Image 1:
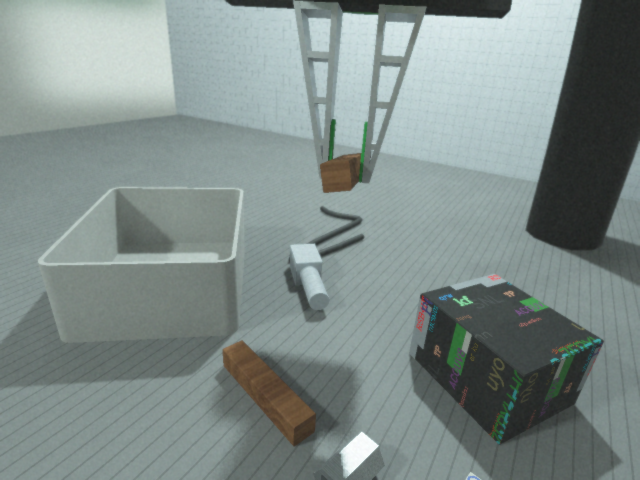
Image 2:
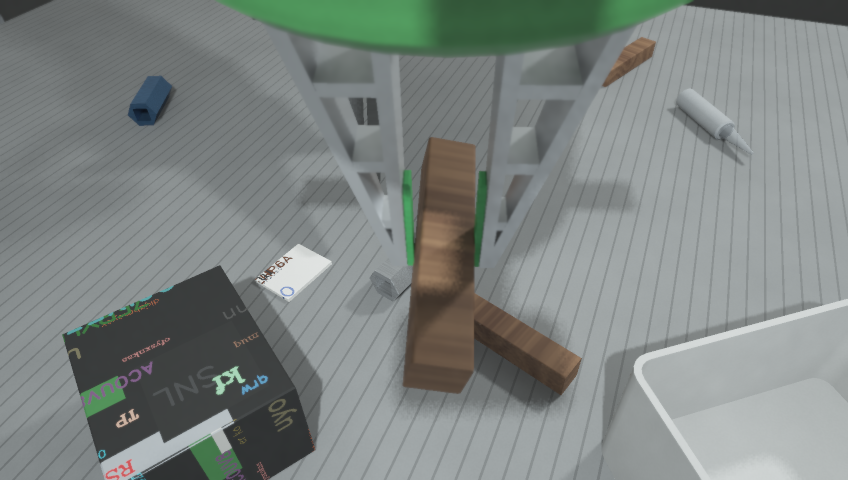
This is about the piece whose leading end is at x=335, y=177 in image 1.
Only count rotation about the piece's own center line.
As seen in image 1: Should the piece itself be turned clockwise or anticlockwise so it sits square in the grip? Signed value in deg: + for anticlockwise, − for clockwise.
-11
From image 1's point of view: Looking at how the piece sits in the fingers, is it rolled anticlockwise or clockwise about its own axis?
anticlockwise
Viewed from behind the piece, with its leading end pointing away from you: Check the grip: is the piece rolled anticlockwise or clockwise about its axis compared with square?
clockwise
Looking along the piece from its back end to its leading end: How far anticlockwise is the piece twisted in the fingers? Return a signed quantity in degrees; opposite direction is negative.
-11
